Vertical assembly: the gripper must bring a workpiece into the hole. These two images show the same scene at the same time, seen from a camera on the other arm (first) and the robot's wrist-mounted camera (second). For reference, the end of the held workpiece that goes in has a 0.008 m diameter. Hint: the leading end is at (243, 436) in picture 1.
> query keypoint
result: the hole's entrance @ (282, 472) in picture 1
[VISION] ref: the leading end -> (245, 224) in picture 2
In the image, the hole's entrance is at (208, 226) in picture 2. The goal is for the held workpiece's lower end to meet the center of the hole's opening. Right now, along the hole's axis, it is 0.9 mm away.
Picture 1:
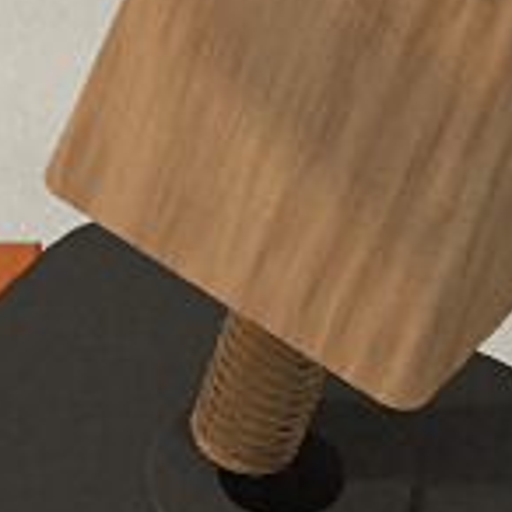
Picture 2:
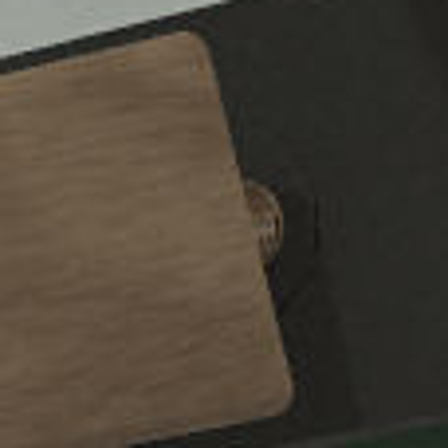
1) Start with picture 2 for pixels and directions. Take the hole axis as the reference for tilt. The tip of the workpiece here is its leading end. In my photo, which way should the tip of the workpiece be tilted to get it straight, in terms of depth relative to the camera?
Away from the camera
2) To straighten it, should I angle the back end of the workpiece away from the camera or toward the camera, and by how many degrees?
Toward the camera, 6 degrees
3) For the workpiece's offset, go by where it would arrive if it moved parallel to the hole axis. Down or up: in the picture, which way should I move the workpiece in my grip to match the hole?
down
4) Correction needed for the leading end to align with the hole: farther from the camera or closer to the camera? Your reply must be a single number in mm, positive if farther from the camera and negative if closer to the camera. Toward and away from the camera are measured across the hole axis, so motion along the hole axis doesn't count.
4
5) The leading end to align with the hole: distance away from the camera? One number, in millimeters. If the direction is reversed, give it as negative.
4
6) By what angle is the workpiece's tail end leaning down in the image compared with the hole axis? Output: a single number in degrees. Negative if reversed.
10
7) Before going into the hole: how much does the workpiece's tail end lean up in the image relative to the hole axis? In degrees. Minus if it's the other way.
-10
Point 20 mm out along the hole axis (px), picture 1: (298, 267)
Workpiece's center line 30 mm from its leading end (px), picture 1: (359, 120)
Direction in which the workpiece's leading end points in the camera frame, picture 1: [-0.28, 0.73, 0.62]
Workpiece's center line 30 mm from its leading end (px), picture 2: (37, 270)
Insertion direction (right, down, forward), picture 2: [0.22, 0.00, 0.98]
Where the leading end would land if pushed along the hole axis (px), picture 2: (249, 224)
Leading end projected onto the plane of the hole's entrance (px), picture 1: (243, 445)
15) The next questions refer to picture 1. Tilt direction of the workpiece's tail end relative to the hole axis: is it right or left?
Right
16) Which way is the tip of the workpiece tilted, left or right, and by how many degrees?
Left, 12 degrees
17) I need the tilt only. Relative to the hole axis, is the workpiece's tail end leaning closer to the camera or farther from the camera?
Farther
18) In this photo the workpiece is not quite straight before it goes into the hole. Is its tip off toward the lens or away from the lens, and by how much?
Toward the lens, 2°
